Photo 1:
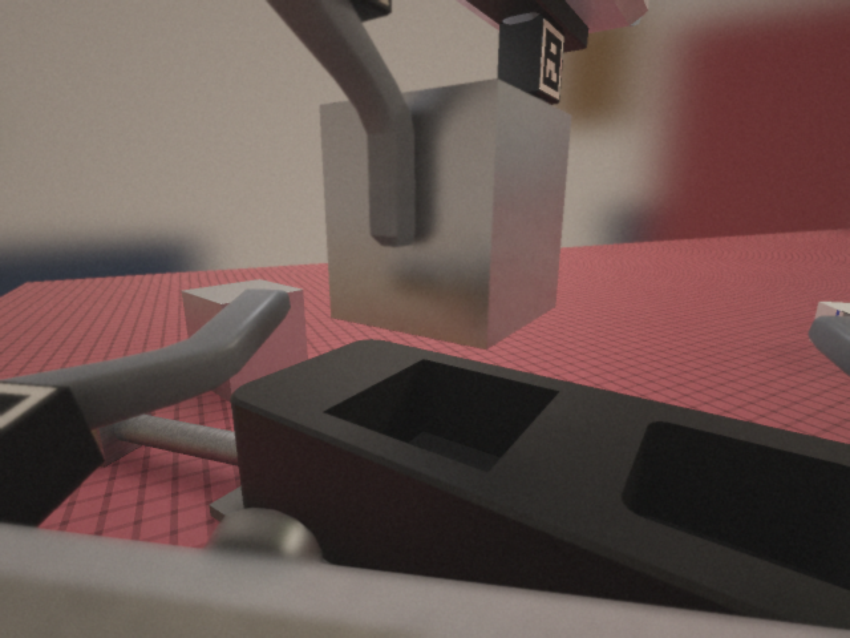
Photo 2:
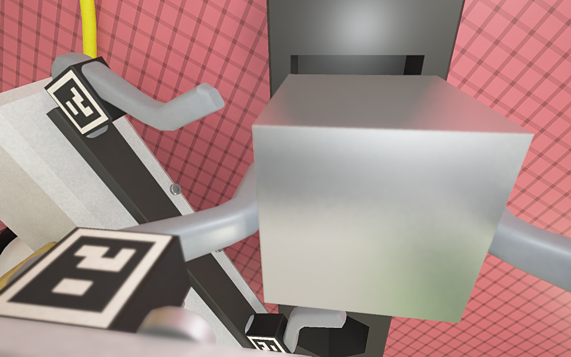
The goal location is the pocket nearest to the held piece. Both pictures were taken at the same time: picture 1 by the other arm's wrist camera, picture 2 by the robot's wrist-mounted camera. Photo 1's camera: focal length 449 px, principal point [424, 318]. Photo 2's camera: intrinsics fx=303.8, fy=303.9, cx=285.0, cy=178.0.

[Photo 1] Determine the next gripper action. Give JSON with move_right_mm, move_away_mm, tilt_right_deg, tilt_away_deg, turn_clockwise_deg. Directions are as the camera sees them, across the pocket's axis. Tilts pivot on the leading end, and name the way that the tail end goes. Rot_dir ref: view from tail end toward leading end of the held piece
{"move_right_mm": 0.0, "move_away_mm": 0.0, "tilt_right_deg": 0, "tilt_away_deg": 0, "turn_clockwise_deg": 0}

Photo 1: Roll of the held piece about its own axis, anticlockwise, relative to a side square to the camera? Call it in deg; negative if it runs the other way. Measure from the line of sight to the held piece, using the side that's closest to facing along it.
-30

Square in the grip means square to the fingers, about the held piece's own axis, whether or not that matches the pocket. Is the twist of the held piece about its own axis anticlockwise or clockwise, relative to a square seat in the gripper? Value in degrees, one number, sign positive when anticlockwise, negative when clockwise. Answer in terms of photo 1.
0
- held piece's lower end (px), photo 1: [448, 312]
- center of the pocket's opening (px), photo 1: [447, 401]
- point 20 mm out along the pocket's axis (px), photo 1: [448, 321]
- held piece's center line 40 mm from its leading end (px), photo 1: [452, 123]
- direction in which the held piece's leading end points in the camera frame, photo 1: [0.00, 0.96, 0.27]
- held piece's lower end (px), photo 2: [353, 142]
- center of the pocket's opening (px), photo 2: [350, 119]
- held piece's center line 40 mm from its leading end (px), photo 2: [367, 228]
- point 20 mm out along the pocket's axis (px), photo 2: [353, 139]
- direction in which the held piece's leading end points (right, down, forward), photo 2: [0.14, -0.47, 0.87]
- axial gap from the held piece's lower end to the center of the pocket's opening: 22 mm
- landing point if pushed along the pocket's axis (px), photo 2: [350, 119]
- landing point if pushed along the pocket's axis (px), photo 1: [447, 401]
